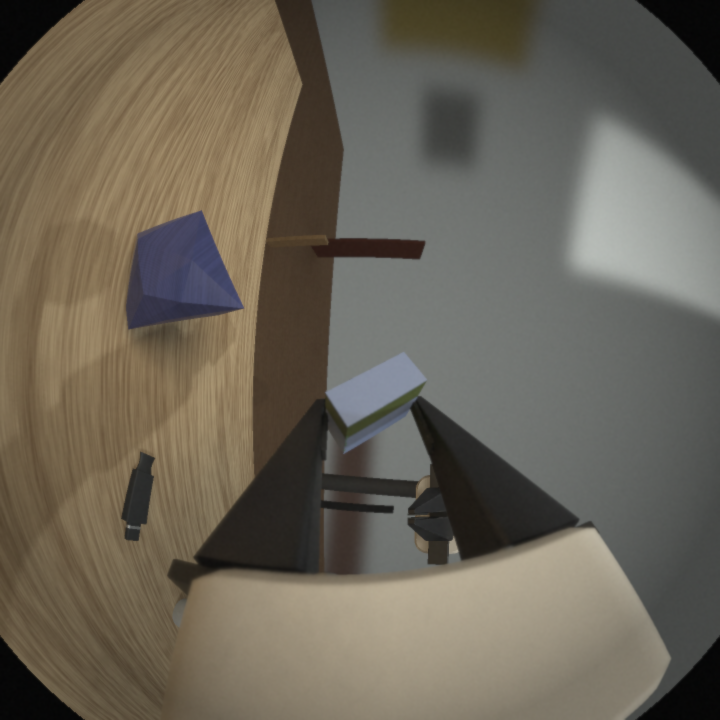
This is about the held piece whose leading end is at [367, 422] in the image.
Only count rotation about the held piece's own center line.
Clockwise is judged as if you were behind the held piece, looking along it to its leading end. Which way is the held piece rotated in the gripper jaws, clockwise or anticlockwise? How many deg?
30.4° anticlockwise
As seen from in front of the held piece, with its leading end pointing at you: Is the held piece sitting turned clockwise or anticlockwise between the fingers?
Clockwise
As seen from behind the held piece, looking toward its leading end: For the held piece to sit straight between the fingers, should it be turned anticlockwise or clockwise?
Clockwise
